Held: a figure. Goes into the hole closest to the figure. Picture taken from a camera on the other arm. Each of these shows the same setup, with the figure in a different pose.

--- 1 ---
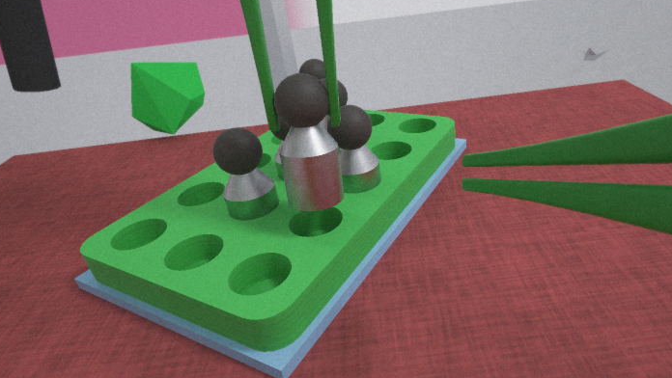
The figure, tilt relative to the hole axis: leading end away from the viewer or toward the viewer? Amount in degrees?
6.0° toward
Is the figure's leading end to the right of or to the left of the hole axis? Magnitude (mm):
2 mm right
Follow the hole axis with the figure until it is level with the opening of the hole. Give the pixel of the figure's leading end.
(321, 222)

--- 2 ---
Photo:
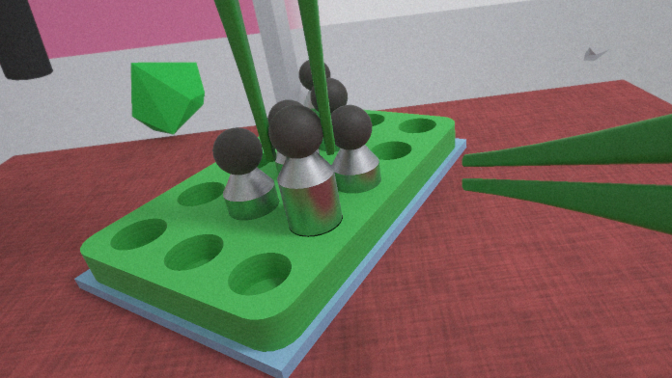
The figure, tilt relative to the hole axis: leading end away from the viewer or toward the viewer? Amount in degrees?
0.0°
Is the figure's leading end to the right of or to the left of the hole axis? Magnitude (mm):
0 mm
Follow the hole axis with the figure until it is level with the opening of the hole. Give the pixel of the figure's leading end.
(315, 220)
